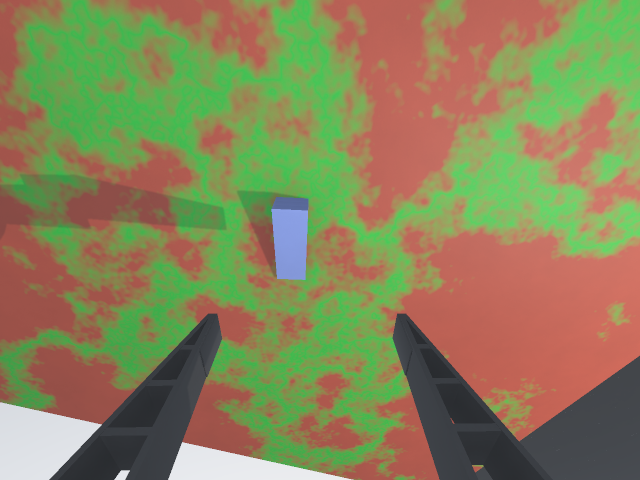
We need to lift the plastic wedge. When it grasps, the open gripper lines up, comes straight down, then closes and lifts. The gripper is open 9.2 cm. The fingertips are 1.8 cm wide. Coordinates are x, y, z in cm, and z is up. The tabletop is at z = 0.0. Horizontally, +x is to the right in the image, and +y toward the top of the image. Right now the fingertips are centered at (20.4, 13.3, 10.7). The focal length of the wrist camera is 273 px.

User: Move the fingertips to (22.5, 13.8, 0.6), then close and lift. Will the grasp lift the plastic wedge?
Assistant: No.

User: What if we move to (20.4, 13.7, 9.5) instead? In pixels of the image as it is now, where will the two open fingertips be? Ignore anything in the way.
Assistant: (225, 304) and (389, 304)

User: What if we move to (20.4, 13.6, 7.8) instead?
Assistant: (233, 287) and (382, 287)
